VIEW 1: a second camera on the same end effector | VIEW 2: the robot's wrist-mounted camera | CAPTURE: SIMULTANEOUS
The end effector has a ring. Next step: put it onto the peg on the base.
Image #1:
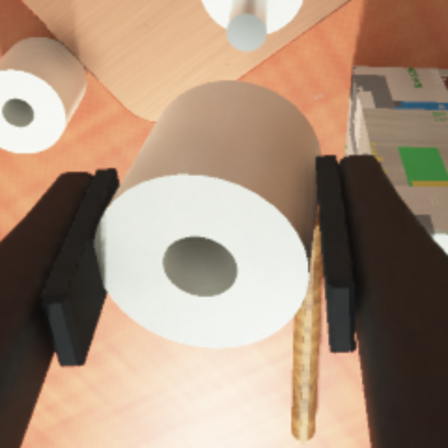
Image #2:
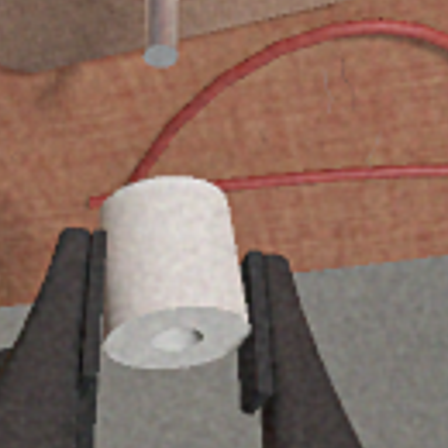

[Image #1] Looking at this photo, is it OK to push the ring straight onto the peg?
No. Tilt the ring's rear end 6.4° right, pivoting on its leading end. Move the ring 0.0005 m left and 0.0026 m closer to the camera. Then slide it straight on.
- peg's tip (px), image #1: (246, 32)
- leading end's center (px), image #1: (236, 157)
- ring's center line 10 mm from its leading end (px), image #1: (219, 208)
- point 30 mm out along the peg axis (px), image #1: (235, 123)
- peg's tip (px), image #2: (160, 56)
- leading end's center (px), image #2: (162, 211)
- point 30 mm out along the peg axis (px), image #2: (159, 201)
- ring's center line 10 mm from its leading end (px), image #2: (170, 274)
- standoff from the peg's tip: 0.0332 m
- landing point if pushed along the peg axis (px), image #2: (164, 46)
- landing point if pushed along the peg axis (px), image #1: (248, 48)
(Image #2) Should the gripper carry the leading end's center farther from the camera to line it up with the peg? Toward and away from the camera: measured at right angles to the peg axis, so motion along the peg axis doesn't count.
yes
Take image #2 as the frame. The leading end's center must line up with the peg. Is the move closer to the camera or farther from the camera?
farther
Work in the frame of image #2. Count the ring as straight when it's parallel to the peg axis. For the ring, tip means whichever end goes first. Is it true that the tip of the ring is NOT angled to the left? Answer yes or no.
no
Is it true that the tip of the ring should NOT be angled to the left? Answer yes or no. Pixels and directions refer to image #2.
yes
